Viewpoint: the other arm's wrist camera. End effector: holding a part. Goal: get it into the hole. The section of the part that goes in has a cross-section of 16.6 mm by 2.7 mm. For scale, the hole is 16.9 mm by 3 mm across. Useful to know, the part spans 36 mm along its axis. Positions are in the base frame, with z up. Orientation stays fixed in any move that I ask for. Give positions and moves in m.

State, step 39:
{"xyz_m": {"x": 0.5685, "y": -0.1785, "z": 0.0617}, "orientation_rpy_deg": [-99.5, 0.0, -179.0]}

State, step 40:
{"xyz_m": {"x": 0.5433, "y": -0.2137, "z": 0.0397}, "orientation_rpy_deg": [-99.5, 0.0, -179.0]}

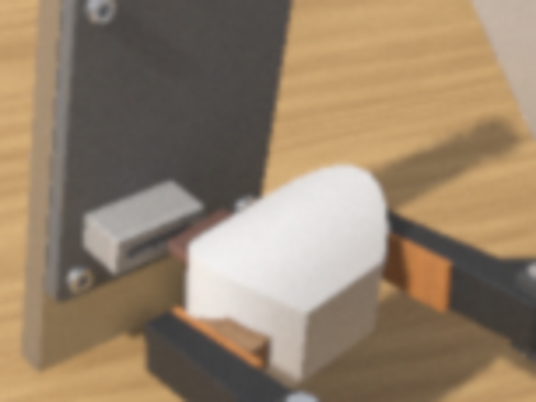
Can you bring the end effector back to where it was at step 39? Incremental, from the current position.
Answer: {"x": 0.0252, "y": 0.0352, "z": 0.0220}
